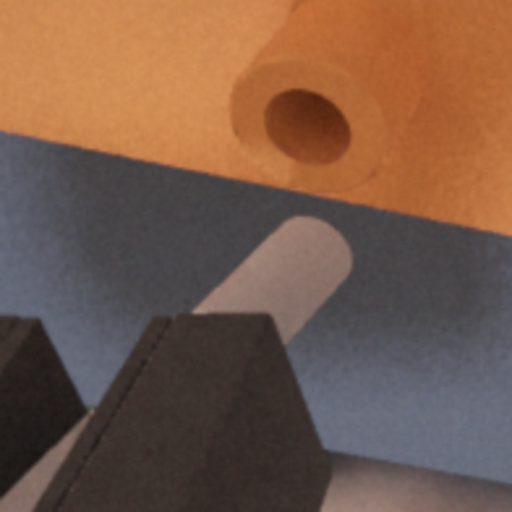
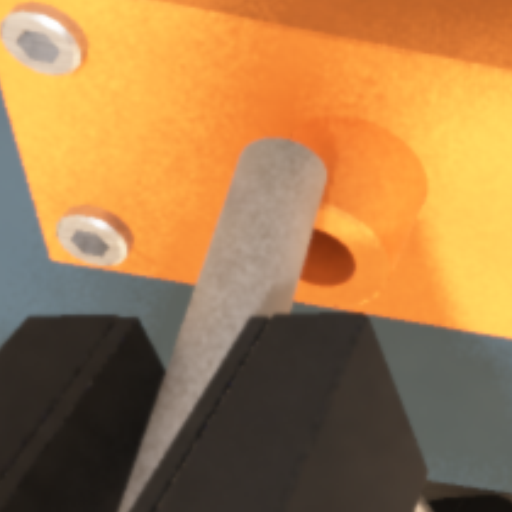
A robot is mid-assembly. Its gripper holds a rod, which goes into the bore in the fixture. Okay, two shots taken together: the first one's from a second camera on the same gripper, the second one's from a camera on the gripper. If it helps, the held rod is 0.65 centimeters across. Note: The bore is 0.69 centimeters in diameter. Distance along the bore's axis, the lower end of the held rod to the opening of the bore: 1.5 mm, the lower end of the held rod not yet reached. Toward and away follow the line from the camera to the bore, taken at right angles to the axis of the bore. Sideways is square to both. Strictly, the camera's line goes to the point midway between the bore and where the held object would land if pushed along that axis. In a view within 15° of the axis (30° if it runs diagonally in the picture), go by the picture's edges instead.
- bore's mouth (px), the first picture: (307, 128)
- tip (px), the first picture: (314, 251)
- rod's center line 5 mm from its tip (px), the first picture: (285, 281)
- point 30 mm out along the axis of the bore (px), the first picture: (150, 346)
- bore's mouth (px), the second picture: (314, 257)
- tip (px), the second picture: (283, 169)
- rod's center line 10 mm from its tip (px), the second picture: (257, 253)
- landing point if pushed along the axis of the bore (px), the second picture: (289, 158)
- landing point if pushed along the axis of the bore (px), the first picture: (320, 242)
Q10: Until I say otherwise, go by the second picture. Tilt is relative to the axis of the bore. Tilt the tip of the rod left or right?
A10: Right
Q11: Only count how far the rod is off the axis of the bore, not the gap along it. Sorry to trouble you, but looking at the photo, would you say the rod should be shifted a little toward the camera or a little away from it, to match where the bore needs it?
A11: away
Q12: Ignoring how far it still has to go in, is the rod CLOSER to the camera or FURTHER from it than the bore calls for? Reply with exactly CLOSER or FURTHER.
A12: CLOSER
